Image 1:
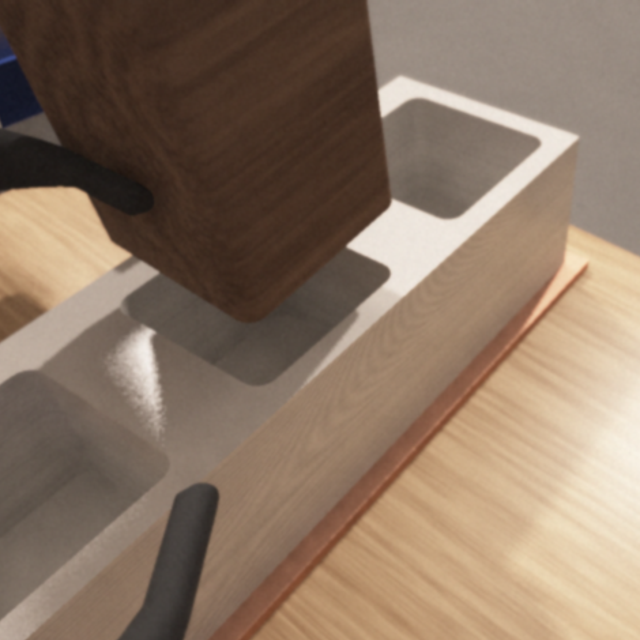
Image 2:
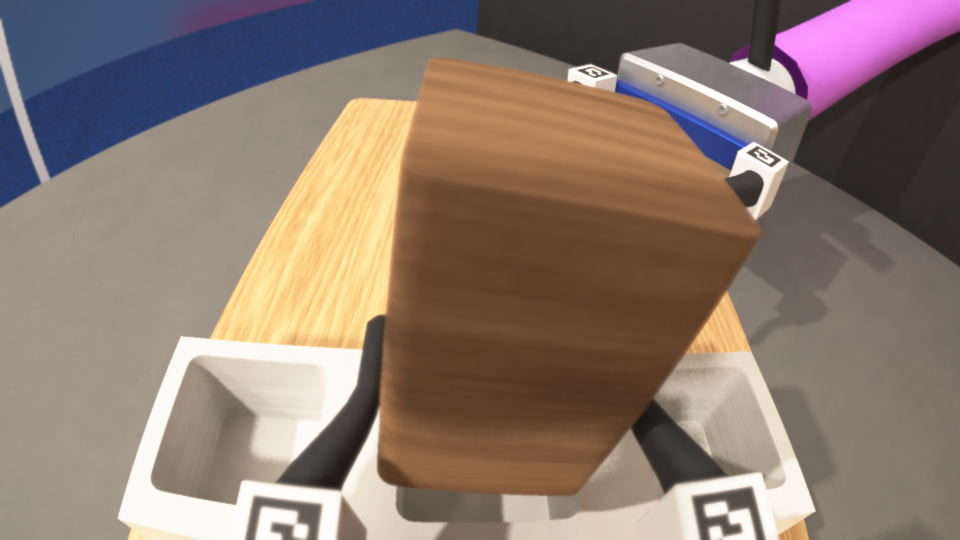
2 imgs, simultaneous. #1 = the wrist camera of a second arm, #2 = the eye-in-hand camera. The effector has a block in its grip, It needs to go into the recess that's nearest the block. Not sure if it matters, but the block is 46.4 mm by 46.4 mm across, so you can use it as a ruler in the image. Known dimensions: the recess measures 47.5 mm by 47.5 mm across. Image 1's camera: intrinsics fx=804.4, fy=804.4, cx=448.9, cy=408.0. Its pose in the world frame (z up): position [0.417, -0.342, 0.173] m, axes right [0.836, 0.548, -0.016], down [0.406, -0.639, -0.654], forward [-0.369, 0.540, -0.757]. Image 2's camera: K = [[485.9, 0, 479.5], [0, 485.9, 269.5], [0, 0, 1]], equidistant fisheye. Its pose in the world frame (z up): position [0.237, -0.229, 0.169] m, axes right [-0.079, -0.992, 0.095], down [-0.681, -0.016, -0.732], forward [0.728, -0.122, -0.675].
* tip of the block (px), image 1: [252, 217]
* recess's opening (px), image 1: [257, 288]
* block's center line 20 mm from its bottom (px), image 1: [228, 141]
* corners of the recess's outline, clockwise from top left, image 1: [111, 306], [255, 205], [399, 270], [260, 392]
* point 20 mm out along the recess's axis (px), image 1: [239, 217]
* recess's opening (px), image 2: [486, 440]
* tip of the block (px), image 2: [481, 406]
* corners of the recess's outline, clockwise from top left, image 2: [403, 368], [558, 371], [582, 517], [394, 521]
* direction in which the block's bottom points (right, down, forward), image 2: [-0.19, 0.75, 0.63]
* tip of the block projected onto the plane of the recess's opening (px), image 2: [474, 440]
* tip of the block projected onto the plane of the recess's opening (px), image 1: [267, 281]
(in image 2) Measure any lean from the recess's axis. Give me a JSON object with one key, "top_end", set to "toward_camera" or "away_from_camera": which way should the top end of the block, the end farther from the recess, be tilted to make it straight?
{"top_end": "toward_camera"}
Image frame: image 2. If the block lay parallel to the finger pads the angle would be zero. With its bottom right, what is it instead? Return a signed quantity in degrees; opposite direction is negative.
-10
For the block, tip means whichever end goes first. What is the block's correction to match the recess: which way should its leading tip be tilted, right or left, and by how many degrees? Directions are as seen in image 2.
Right, 5 degrees
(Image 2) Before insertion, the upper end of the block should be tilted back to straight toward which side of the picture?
Left
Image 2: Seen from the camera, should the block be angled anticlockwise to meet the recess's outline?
Yes
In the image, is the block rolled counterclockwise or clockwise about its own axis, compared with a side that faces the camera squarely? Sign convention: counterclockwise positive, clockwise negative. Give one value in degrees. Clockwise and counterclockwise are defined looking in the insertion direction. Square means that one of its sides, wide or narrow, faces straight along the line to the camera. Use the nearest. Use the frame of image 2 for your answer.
+17
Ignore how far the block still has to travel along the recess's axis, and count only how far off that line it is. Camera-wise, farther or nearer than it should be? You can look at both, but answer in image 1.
Farther
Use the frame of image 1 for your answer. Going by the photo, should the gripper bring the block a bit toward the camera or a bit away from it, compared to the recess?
A bit toward the camera, 2 mm.
